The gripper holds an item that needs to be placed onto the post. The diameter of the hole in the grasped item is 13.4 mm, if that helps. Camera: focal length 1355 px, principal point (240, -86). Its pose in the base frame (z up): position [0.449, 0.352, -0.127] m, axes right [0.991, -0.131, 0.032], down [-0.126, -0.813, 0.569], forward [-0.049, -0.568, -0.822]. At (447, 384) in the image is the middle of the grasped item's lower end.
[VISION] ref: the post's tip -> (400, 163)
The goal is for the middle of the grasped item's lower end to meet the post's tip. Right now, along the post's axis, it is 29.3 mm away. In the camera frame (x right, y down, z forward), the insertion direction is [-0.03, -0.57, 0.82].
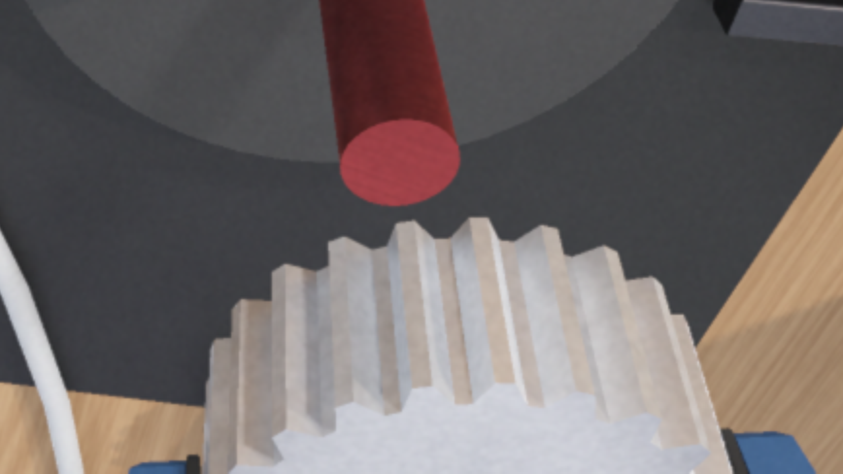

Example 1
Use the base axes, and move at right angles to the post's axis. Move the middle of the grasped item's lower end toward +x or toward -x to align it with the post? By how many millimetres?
-x, 0.3 mm

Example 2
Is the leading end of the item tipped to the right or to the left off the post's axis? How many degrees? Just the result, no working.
Right, 3°

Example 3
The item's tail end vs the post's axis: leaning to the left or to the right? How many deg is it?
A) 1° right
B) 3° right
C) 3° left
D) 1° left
C

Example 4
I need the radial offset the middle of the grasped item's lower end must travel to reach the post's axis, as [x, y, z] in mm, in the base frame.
[-0.3, -5.3, 0.0]

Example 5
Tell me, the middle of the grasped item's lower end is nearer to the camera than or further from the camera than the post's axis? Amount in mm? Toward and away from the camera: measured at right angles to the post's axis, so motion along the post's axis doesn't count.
Nearer, 5.3 mm

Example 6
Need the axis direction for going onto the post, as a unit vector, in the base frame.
[0.00, 0.00, -1.00]
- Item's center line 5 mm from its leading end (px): (454, 441)
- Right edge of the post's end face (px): (459, 153)
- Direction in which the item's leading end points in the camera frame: [0.02, -0.57, 0.82]
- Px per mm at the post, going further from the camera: 7.2
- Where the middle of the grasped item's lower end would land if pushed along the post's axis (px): (399, 124)
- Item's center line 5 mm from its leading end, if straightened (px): (457, 440)
